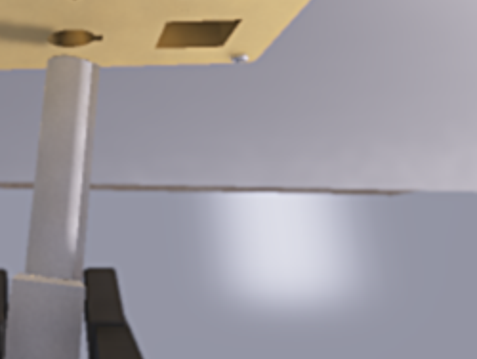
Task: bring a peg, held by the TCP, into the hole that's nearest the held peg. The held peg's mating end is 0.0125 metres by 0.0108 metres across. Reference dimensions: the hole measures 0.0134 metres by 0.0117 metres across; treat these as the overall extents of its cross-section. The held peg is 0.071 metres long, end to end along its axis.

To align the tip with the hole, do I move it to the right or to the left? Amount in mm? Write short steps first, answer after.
Tip at [69, 61], hole at [71, 38]
Gap along the axis ≈ 5.2 mm
Pushed straight in, it lands at [69, 40]
Its miss has a component of 2.2 px to the left
Scale that way ≈ 4.17 px/mm
Offset = 2.2 / 4.17 = 0.5 mm
Answer: 0.5 mm right
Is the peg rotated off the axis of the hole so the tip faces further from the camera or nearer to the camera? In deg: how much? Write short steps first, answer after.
If it were straight, the peg would be seen about 70° from end-on
It's seen about 73° from end-on
Its back end leans 73 - 70 = 3° further from the camera, so its tip points nearer to the camera
Answer: 3° nearer
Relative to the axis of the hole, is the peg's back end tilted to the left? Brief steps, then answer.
Tip at [69, 61]
50 mm back along its center line: [48, 281]
If it were straight, that would be at [79, 283]
The difference has a component of 31.5 px to the left
At about 4.69 px/mm, that's 31.5 / 4.69 = 6.7 mm
Its back end leans asin(6.7 / 50) = 8° that way, so its tip points to the right
Answer: yes
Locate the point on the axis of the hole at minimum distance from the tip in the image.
[72, 59]
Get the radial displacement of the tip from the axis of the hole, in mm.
1.4
